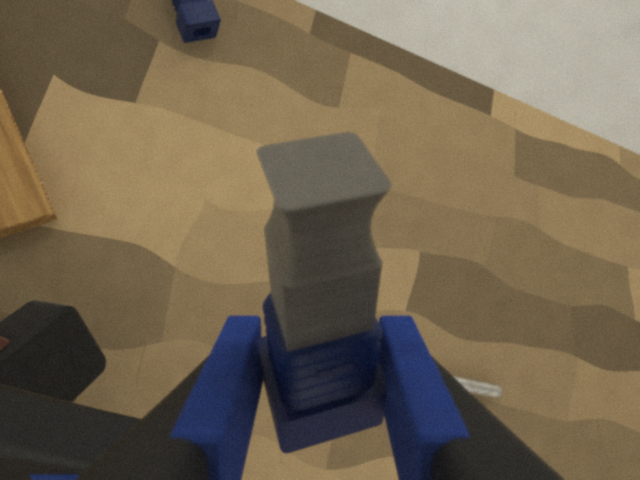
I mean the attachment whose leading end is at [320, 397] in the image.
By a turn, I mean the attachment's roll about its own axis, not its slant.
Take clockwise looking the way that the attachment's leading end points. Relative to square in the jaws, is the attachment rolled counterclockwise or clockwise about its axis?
counterclockwise
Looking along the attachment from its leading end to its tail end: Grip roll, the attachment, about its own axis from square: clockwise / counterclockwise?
clockwise
